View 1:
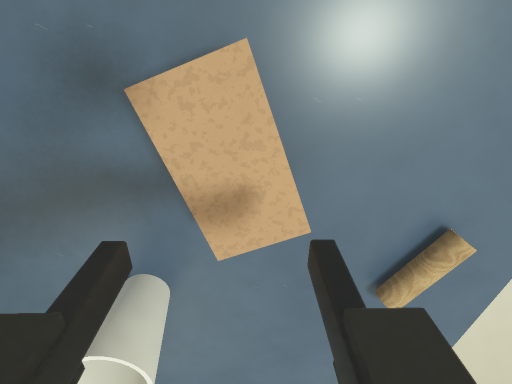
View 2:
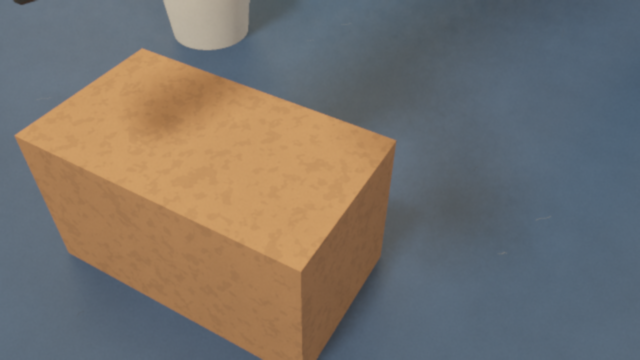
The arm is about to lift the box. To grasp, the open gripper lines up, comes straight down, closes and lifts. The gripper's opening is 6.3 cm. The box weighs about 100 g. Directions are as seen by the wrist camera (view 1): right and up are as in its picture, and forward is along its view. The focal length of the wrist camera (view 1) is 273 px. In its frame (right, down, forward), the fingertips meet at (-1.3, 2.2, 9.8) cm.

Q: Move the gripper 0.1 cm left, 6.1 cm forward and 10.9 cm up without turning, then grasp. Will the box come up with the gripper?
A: No.

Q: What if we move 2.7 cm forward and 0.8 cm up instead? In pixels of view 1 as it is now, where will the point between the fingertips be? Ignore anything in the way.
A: (228, 221)

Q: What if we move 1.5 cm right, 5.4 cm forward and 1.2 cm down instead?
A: (259, 252)

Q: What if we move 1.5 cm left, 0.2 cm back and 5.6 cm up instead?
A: (176, 93)

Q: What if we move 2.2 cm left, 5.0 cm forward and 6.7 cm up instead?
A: (191, 108)
